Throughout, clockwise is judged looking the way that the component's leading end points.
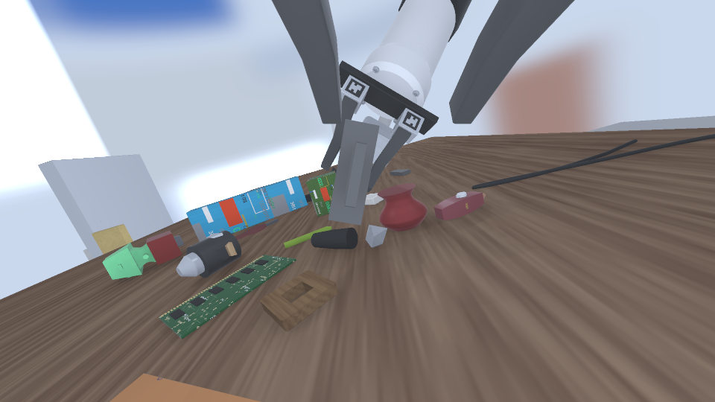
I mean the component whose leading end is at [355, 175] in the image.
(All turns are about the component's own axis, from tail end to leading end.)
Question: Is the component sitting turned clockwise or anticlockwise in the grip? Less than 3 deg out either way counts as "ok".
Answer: clockwise

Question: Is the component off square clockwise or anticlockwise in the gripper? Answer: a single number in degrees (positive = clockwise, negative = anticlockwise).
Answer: 18
